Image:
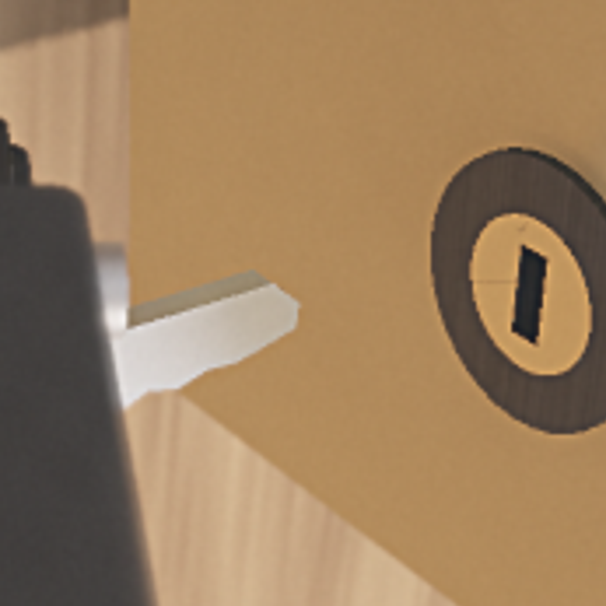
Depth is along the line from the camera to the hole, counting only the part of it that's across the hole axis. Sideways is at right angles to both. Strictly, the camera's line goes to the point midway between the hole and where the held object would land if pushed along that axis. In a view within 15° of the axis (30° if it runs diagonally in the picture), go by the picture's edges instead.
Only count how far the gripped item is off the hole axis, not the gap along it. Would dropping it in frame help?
Yes
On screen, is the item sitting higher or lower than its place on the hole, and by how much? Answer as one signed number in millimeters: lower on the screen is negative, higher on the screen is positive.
+6 mm
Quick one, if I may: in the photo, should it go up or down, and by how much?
Down, 6 mm
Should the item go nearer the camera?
Yes
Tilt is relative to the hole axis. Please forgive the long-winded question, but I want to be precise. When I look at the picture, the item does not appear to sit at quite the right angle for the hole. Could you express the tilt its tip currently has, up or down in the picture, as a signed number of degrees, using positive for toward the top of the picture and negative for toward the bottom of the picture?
-2°
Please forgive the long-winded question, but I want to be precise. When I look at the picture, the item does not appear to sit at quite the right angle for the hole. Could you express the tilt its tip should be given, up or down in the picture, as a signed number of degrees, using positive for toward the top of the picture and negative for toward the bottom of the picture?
+2°
